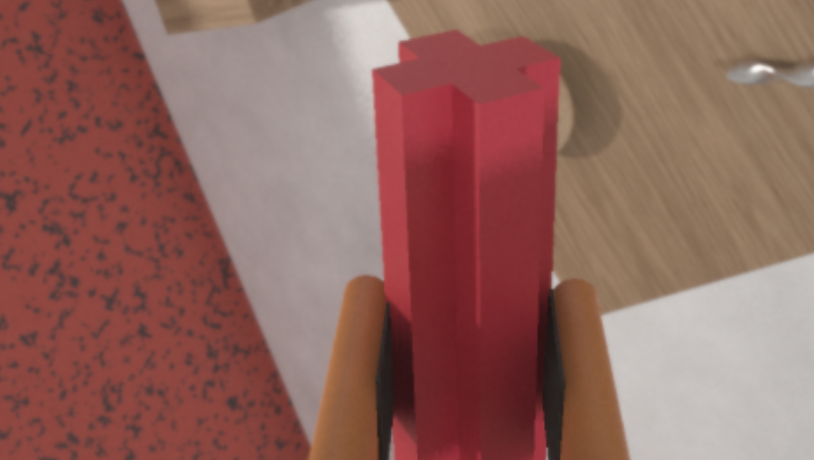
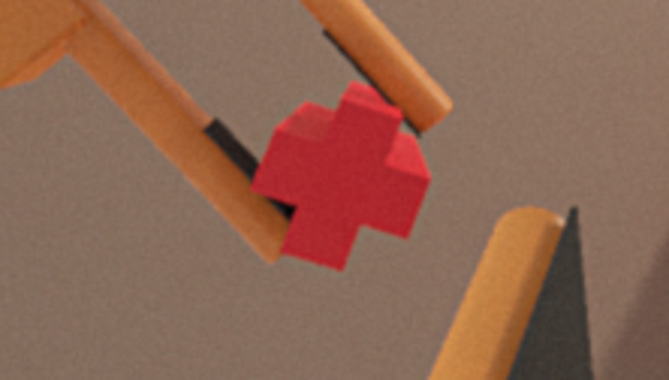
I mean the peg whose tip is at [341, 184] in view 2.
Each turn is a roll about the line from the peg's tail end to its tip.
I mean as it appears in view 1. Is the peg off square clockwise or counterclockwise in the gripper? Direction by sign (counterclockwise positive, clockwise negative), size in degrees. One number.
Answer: 29

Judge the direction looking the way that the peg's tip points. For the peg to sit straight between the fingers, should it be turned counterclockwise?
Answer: Yes

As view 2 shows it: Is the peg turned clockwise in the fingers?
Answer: No

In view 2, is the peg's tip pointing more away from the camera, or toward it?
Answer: Toward

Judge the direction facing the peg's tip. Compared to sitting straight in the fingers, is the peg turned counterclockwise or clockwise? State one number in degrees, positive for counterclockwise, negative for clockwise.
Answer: 29
